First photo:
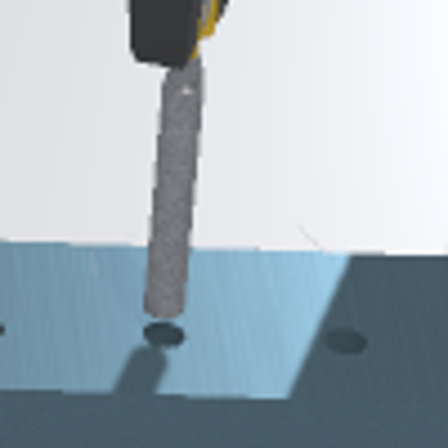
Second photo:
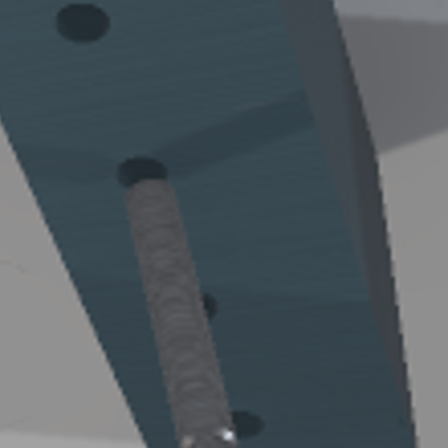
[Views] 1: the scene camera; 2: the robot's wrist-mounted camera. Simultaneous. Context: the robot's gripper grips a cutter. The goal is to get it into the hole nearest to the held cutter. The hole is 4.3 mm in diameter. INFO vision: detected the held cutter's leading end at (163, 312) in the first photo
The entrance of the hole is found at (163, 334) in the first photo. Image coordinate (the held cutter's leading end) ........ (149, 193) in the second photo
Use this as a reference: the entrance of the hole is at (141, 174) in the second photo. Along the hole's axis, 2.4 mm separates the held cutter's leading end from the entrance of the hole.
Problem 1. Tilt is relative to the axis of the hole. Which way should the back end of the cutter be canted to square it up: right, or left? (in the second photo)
It should be canted left.

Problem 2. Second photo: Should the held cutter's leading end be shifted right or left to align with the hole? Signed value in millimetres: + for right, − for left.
-0.6

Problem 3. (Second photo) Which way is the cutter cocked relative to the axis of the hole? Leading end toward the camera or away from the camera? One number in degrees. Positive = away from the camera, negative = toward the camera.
3

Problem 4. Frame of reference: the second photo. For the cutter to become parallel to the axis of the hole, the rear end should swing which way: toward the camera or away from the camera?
Away
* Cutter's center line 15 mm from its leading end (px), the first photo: (175, 180)
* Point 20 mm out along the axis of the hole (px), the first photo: (186, 176)
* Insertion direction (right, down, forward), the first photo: [-0.02, 0.82, 0.58]
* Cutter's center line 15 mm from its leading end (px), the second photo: (182, 331)
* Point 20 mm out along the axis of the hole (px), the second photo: (145, 369)
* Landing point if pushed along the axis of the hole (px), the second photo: (148, 171)
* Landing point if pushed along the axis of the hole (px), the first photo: (160, 330)
